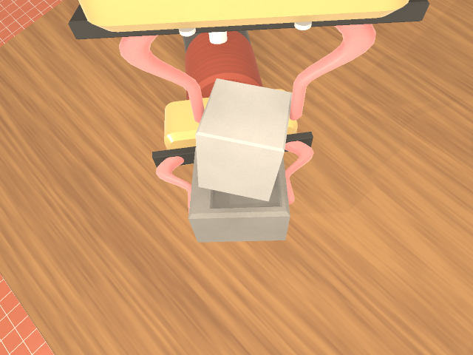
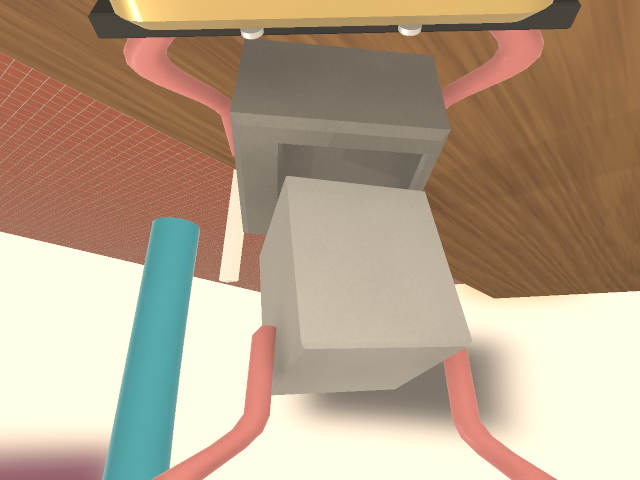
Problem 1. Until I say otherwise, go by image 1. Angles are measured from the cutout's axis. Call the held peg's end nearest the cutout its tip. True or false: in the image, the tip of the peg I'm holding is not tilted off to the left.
False

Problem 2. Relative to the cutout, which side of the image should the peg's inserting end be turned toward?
Right

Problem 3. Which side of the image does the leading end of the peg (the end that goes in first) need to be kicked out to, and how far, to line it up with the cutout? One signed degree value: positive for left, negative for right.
-7°

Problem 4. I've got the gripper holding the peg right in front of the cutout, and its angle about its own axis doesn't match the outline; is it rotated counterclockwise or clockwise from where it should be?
It's rotated 11° clockwise from where it should be.

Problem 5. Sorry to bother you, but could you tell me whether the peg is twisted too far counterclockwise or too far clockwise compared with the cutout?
Clockwise

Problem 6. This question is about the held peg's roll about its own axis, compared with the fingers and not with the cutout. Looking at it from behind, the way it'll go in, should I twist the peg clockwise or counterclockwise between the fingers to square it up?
counterclockwise

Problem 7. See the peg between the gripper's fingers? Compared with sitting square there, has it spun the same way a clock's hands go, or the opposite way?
It has spun the same way as a clock's hands, by 11°.

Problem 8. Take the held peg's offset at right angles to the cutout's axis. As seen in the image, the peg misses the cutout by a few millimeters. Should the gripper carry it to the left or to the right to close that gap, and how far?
To the right, 2.5 mm
